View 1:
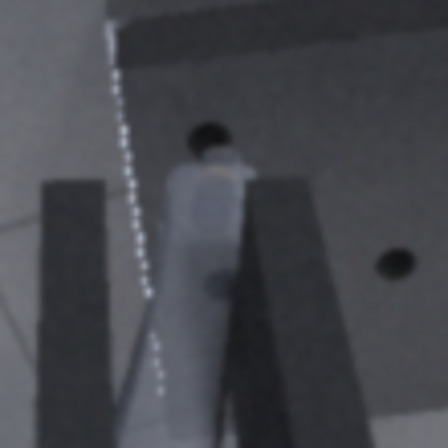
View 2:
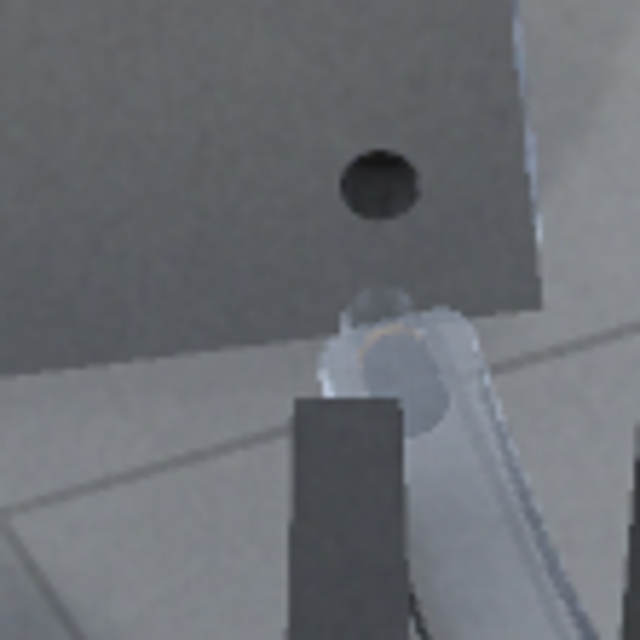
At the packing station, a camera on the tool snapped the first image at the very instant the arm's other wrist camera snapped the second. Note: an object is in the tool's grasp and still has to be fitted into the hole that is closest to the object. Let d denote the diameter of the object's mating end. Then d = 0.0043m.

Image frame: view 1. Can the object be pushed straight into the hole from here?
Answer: No. Tilt the object's rear end 11° to the right and 3° away from the viewer, pivoting on its tip. Shift the object 1 mm to the left and 3 mm away from the viewer. Then slide it straight in.
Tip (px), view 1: x=221, y=162
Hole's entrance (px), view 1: x=209, y=141
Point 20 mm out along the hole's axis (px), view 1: x=225, y=250
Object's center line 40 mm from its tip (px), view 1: x=168, y=428
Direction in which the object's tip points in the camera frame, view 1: [0.17, -0.62, 0.76]
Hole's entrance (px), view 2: x=380, y=186
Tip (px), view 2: x=376, y=315
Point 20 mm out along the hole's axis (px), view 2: x=385, y=365
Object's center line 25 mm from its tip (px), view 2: x=479, y=574
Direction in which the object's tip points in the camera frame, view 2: [-0.23, -0.63, 0.74]
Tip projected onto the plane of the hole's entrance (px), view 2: x=374, y=234
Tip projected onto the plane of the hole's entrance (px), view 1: x=214, y=115
